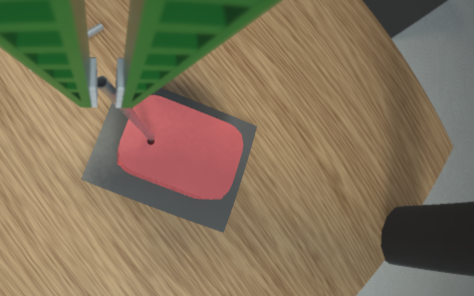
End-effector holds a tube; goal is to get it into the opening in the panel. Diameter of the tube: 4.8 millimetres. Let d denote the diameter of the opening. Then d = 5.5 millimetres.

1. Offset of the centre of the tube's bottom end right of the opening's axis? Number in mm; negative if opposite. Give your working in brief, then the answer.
Leading end at (151,137), opening at (150,141)
Gap along the axis ≈ 0.8 mm
Pushed straight in, it lands at (151,137)
Its miss has a component of 0.4 px right
Scale that way ≈ 1.41 px/mm
Offset = 0.4 / 1.41 = 0.3 mm
Final answer: 0.3

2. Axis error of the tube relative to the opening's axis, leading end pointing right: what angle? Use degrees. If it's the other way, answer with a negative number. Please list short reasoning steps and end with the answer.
Leading end at (151,137)
50 mm back along its center line: (138,122)
If it were straight, that would be at (162,122)
The difference has a component of 24.2 px left
At about 1.77 px/mm, that's 24.2 / 1.77 = 13.7 mm
Its top leans asin(13.7 / 50) = 16° that way, so its leading end points right
Final answer: 16

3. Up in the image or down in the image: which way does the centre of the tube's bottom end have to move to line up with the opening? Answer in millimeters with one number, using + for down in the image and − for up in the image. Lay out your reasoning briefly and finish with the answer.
Leading end at (151,137), opening at (150,141)
Gap along the axis ≈ 0.8 mm
Pushed straight in, it lands at (151,137)
Its miss has a component of 3.3 px up in the image
Scale that way ≈ 1.41 px/mm
Offset = 3.3 / 1.41 = 2.3 mm
Final answer: 2.3

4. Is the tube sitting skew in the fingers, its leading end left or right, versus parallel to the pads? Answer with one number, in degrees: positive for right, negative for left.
16

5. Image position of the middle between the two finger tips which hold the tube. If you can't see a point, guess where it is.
(106,94)

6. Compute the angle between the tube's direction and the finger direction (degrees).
16°

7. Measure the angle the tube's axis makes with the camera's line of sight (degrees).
13°

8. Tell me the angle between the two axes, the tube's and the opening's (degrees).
16°
